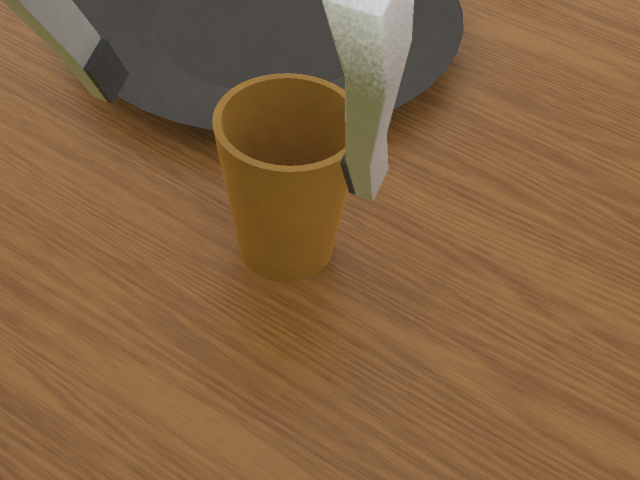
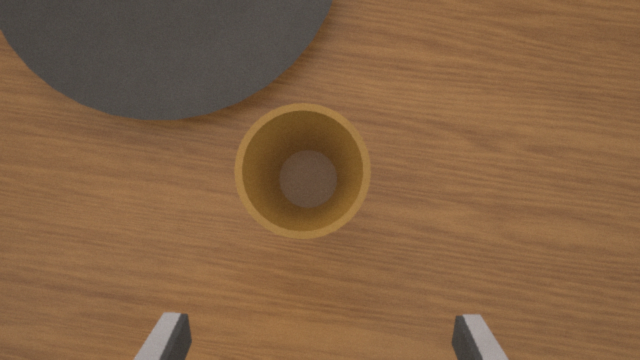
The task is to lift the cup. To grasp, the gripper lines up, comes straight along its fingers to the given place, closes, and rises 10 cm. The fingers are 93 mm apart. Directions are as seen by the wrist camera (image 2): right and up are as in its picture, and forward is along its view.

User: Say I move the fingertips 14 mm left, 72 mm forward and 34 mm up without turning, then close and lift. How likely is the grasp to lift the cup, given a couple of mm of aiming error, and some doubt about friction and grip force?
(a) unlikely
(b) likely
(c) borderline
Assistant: c
